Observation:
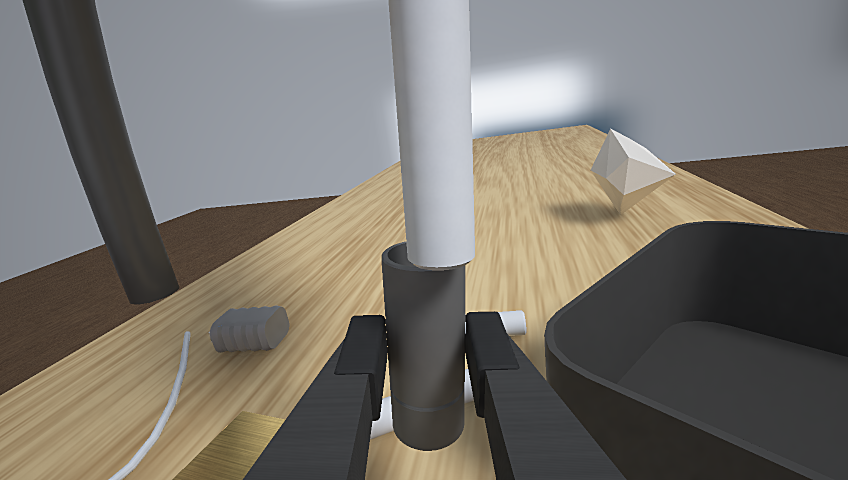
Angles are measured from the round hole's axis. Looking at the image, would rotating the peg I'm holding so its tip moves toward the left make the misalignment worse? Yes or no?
No
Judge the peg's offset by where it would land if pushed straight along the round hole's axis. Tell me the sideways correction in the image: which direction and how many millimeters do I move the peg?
Left, 4.2 mm
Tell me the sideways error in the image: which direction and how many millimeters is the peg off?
Right, 4.2 mm
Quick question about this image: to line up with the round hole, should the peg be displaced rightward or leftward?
It should be displaced leftward.
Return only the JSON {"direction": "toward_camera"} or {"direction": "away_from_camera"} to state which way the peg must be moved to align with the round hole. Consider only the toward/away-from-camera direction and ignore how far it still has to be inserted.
{"direction": "away_from_camera"}
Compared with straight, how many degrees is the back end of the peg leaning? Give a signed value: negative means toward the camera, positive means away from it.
+3.2°
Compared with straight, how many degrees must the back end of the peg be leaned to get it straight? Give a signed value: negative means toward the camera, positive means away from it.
-3.2°
